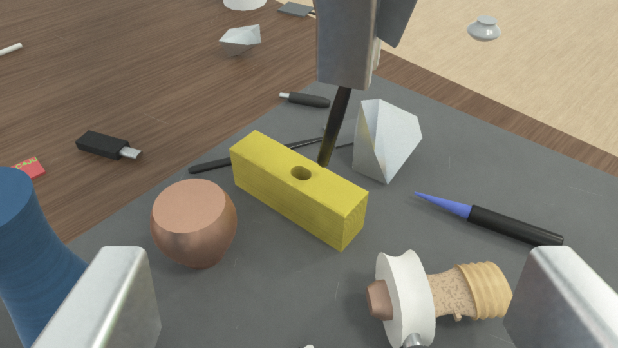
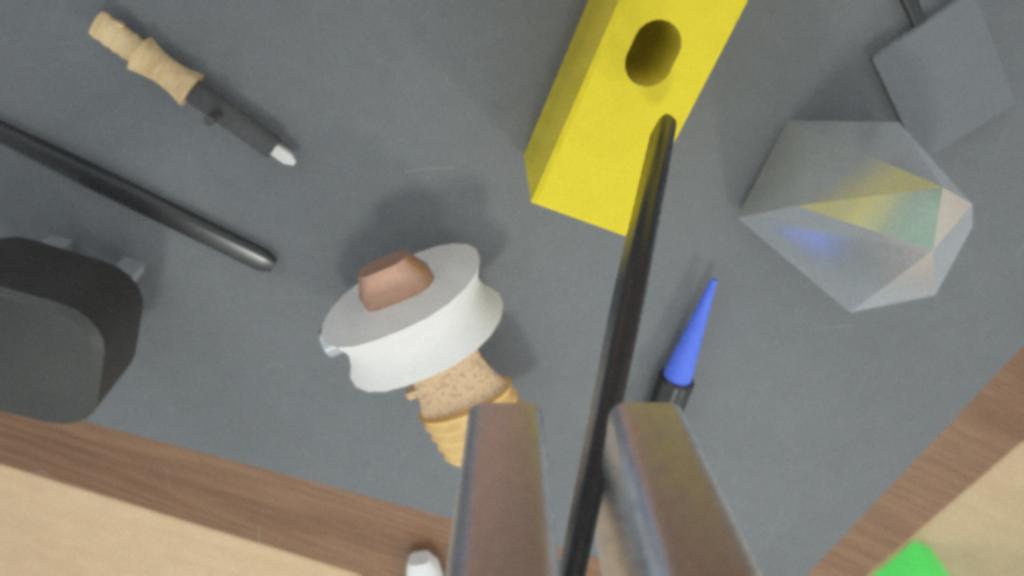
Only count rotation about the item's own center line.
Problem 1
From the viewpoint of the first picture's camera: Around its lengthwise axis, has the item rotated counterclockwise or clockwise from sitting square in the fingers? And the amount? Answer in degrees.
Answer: Clockwise, 16°
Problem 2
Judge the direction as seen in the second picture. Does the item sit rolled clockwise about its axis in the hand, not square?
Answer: Yes
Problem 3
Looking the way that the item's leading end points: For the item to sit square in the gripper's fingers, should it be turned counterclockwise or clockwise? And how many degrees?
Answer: Counterclockwise, 16°
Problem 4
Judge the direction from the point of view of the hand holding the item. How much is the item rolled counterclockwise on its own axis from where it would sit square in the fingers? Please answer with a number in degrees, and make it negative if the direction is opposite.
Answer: -16
